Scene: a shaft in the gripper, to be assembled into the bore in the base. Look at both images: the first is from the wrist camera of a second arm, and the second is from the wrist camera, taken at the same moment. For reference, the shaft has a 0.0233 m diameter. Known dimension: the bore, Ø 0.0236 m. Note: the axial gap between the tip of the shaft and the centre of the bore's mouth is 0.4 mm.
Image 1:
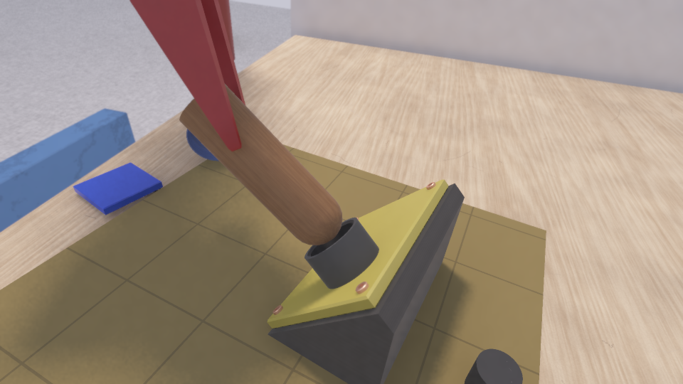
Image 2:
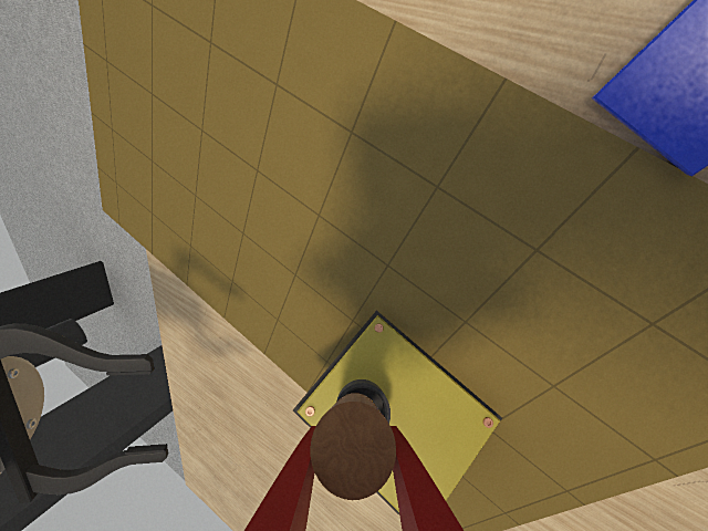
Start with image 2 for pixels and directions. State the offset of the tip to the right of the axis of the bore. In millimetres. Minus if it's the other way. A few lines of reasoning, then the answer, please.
Tip at (355, 417), bore at (362, 413)
Gap along the axis ≈ 0.4 mm
Pushed straight in, it lands at (355, 416)
Its miss has a component of 7.2 px to the left
Scale that way ≈ 1.96 px/mm
Offset = 7.2 / 1.96 = 3.7 mm
So: -3.7
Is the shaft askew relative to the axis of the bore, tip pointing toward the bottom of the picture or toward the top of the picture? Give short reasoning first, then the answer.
Tip at (355, 417)
50 mm back along its center line: (354, 432)
If it were straight, that would be at (355, 451)
The difference has a component of 18.5 px toward the top of the picture
At about 3.17 px/mm, that's 18.5 / 3.17 = 5.8 mm
Its tail end leans asin(5.8 / 50) = 7° that way, so its tip points toward the bottom of the picture
So: Down
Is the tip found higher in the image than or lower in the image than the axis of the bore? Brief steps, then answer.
Tip at (355, 417), bore at (362, 413)
Gap along the axis ≈ 0.4 mm
Pushed straight in, it lands at (355, 416)
Its miss has a component of 3.9 px toward the bottom of the picture
Scale that way ≈ 2.14 px/mm
Offset = 3.9 / 2.14 = 1.8 mm
So: Lower
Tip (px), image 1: (333, 236)
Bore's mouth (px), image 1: (330, 237)
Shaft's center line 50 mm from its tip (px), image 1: (250, 151)
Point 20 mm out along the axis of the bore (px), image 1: (303, 201)
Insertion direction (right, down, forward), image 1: [0.59, 0.79, 0.14]
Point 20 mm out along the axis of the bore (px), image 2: (363, 423)
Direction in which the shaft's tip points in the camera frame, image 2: [0.01, 0.36, 0.93]
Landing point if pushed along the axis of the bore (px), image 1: (334, 237)
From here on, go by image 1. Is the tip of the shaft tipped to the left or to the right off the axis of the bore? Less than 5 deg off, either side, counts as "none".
Right
